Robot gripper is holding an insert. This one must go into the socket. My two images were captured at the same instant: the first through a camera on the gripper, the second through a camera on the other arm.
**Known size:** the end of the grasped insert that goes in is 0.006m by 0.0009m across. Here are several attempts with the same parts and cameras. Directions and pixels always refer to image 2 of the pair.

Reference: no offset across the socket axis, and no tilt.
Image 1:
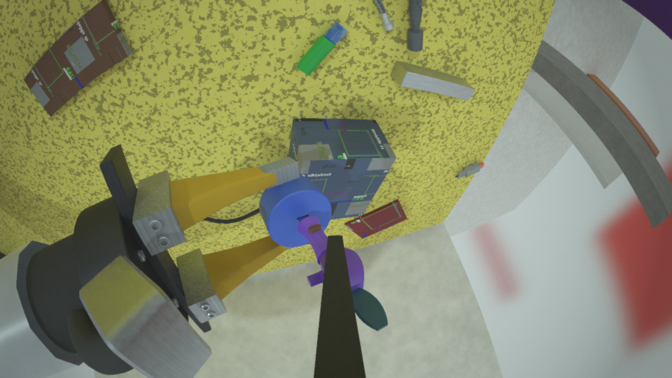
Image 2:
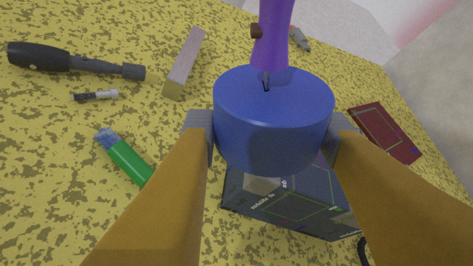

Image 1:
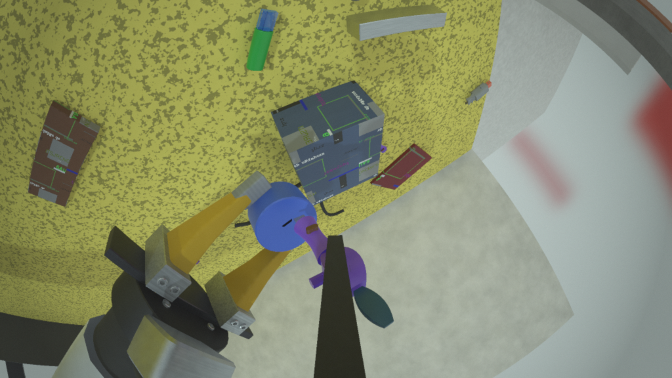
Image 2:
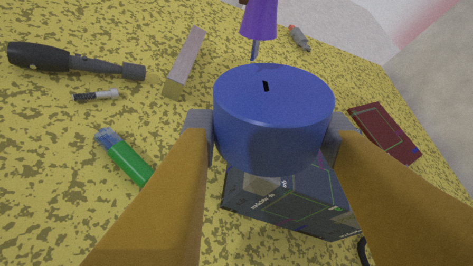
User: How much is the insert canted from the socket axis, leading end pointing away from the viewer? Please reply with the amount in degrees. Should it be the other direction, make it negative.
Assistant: -2.0
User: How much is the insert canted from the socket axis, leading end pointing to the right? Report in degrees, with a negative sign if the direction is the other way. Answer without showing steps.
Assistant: -3.0
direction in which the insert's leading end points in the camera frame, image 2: [-0.09, 0.77, 0.63]
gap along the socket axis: 6 mm

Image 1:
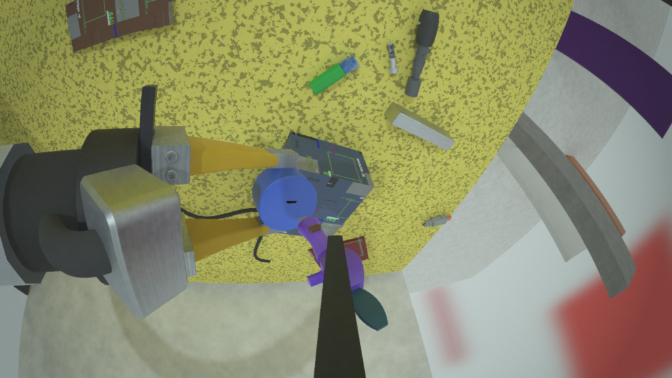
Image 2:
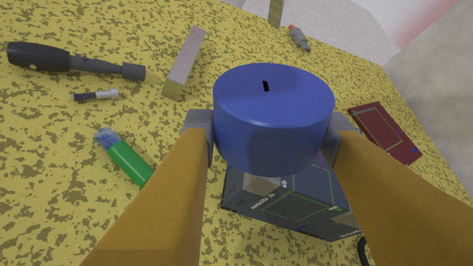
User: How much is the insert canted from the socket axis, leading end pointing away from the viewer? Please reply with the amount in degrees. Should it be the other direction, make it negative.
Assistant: -0.4
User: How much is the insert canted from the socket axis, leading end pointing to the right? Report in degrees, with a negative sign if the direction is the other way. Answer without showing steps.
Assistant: -2.0
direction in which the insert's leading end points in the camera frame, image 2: [-0.07, 0.76, 0.65]
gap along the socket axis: 17 mm

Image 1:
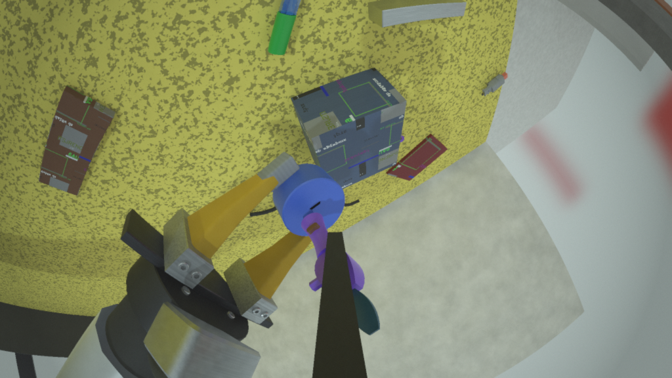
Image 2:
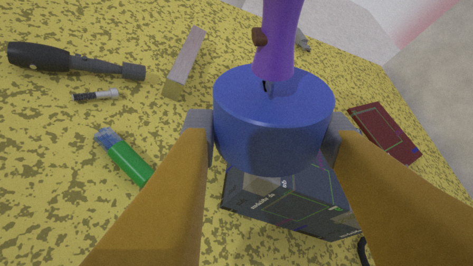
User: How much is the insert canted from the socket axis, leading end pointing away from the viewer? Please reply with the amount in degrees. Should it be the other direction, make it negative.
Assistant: 4.3
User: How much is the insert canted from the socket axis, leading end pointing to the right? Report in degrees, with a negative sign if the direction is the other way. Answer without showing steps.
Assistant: -0.6
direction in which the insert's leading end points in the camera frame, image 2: [-0.04, 0.71, 0.71]
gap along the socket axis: 1 mm

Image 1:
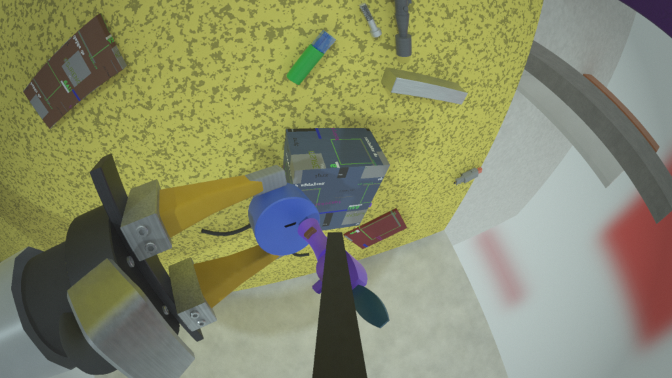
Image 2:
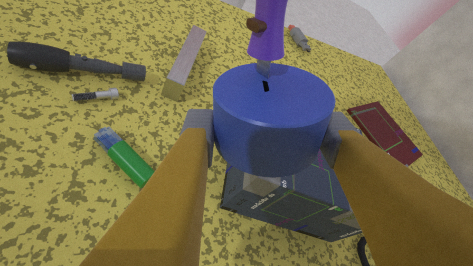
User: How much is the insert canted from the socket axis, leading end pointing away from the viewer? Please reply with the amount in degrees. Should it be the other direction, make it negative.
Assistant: 0.0
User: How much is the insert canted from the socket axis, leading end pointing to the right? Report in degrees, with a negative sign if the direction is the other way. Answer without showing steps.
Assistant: 0.0
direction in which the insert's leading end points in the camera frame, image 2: [-0.04, 0.76, 0.65]
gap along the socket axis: 0 mm
